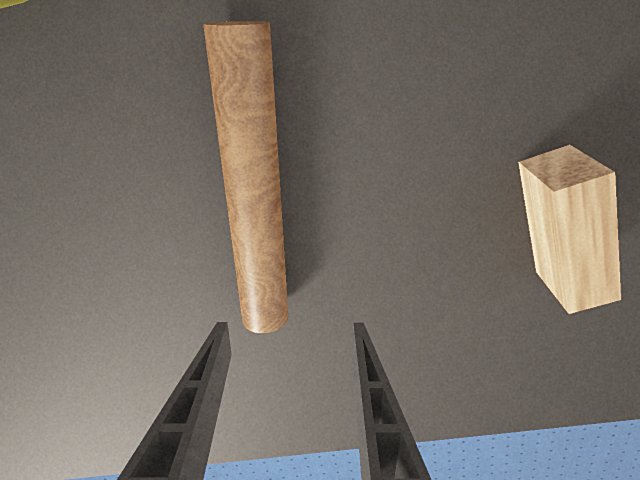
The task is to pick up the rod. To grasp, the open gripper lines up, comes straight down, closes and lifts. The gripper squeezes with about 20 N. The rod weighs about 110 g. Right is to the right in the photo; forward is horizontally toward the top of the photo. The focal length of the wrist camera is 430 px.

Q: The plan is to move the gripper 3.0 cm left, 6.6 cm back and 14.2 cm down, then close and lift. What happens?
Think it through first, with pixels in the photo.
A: Open fingertips: (233, 270) and (294, 271)
Their height above the table: 0.9 cm
Way in: clear.
The fingers overlap it by 2.5 cm from their tips.
Width at the pads: 3.4 cm
Once gripped, the pads press on it head-on.
Weight: about 110 g
Center of mass: (253, 196), 6.2 cm horizontally from the middle of where it's gripped
The pads can hold that.
Answer: It's held firmly, and lifts cleanly.
